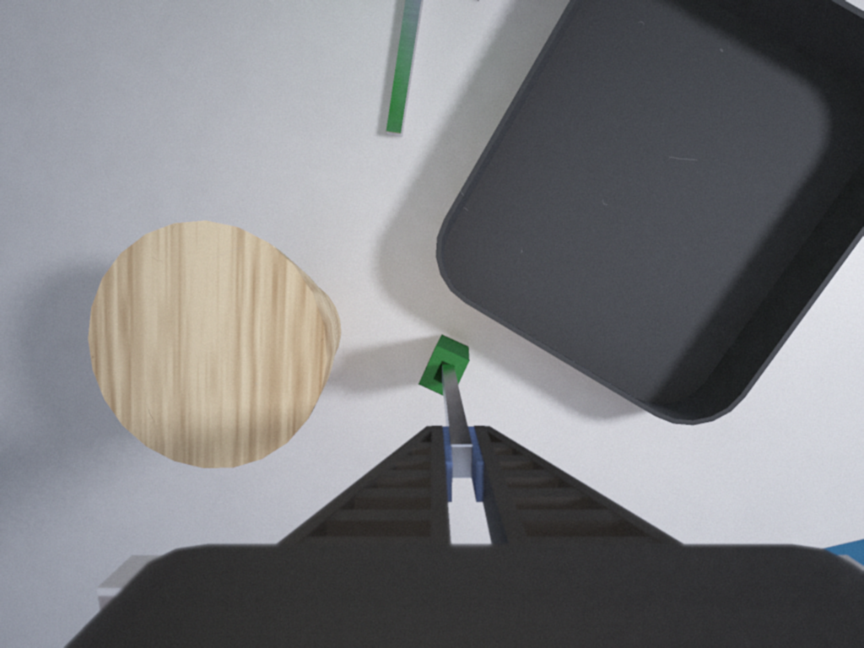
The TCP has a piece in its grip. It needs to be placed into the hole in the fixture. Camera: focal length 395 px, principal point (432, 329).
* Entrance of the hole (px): (443, 372)
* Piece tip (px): (447, 373)
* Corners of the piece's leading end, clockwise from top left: (442, 364), (453, 364), (453, 382), (442, 382)
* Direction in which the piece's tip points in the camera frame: [0.00, -0.14, 0.99]
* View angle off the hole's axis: 12 degrees
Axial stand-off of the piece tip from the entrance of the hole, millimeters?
Can't tell exactly when looking along the axis: about 0 to 14 mm. A look from the side would settle it.
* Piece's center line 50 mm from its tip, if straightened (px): (441, 406)
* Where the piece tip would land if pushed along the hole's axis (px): (447, 372)
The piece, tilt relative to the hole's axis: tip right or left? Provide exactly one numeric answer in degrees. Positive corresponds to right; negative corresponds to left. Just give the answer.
-5
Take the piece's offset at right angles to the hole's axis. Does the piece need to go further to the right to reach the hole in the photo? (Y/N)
N
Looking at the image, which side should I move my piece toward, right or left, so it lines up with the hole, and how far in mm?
Left, 2 mm
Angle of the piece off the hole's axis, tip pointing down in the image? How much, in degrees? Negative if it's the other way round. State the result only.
-2
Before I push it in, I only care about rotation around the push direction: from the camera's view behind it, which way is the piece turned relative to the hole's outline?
Counterclockwise
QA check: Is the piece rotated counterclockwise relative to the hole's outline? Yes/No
Yes
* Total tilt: 5 degrees
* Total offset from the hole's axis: 2 mm
